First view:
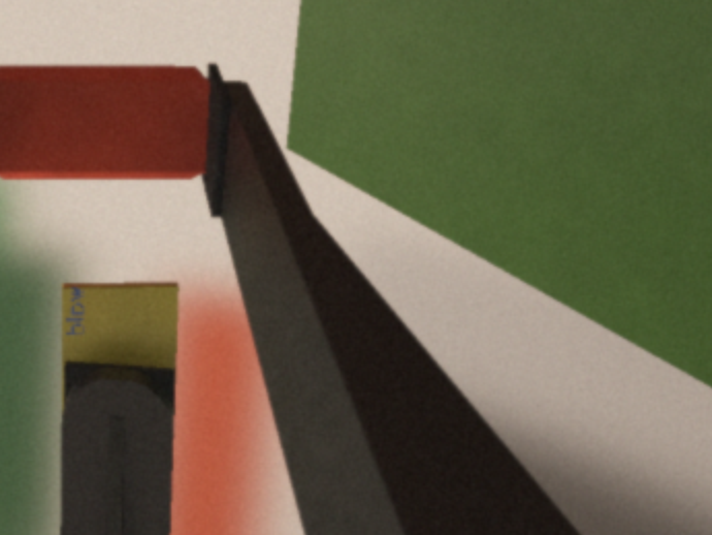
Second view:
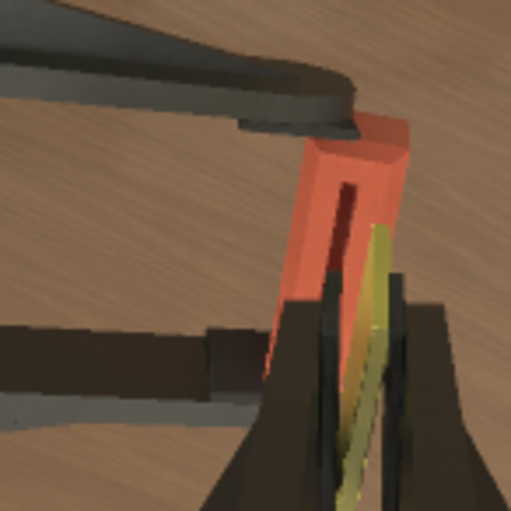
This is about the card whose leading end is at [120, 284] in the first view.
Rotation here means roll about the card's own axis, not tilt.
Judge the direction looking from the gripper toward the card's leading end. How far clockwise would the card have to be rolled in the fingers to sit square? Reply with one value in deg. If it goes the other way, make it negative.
-8.7

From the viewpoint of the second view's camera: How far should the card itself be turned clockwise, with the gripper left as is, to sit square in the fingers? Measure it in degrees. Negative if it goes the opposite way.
-8.7
